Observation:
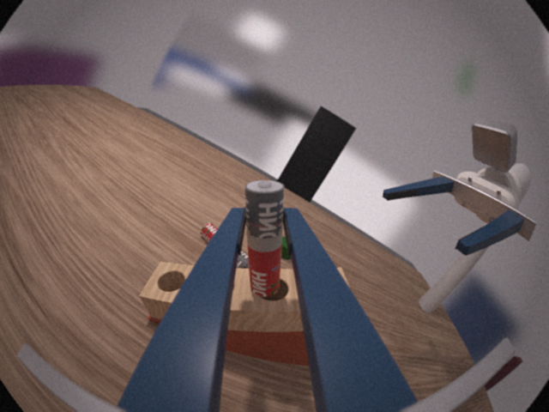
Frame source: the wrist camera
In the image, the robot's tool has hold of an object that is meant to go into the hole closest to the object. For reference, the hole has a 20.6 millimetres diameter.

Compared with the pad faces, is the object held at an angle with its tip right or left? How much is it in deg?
0°
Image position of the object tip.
[264, 286]
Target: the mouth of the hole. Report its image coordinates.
[272, 288]
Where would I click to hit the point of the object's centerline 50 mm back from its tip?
[264, 214]
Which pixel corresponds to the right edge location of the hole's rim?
[288, 287]
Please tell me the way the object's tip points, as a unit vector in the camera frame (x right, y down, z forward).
[-0.02, 0.91, 0.40]
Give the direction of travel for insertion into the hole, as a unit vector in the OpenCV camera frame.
[-0.02, 0.91, 0.40]
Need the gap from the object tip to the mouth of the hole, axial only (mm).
2 mm
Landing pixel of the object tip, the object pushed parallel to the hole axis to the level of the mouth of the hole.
[264, 287]
